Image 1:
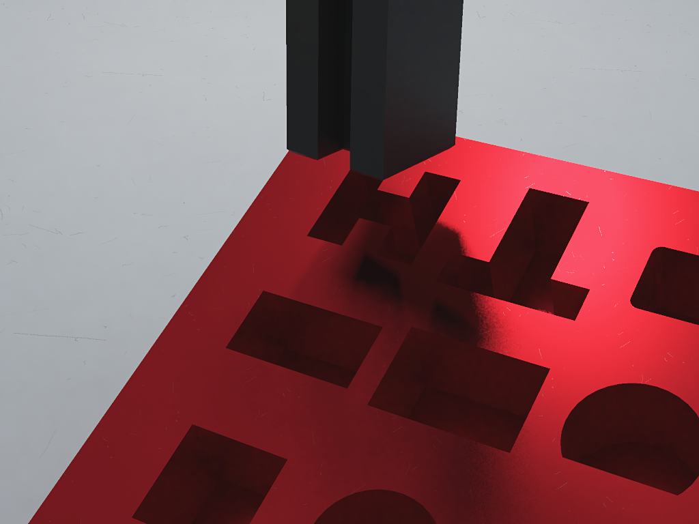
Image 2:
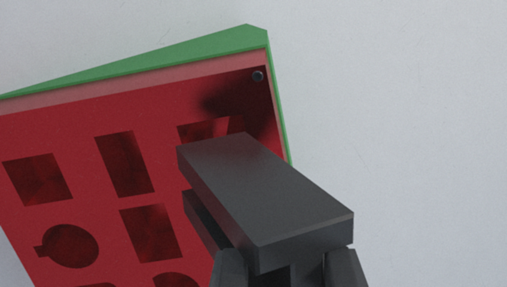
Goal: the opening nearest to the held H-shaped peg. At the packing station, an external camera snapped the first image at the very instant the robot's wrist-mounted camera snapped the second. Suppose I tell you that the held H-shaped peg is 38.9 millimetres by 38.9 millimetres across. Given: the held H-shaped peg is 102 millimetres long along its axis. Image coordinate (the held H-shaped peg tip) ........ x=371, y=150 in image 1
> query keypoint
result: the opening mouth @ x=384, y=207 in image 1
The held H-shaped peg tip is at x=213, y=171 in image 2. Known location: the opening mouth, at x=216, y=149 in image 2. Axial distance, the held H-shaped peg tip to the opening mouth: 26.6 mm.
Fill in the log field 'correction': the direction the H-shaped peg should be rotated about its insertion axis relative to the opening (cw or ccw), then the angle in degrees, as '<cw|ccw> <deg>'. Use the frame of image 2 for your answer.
ccw 9

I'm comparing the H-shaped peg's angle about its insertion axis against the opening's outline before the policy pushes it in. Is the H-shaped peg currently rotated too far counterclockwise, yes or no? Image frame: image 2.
No.

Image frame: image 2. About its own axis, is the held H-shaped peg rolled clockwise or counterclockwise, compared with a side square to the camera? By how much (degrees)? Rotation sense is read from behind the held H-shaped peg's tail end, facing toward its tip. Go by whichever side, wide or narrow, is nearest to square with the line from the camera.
32° clockwise

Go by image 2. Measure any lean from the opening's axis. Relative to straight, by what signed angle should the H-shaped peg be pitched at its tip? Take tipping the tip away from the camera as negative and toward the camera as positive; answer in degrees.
+12°

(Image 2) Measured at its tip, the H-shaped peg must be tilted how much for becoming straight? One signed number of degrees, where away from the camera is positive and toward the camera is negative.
-12°
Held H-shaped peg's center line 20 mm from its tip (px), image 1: x=373, y=91
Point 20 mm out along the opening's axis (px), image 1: x=374, y=167
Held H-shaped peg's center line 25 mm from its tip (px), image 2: x=230, y=189
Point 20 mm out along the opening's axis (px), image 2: x=213, y=166
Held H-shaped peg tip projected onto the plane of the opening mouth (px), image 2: x=218, y=148
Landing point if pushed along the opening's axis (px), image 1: x=384, y=205

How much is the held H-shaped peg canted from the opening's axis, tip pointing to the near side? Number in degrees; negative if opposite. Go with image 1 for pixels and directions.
22

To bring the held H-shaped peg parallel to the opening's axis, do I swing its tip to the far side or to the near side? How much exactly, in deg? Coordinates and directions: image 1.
22° to the far side
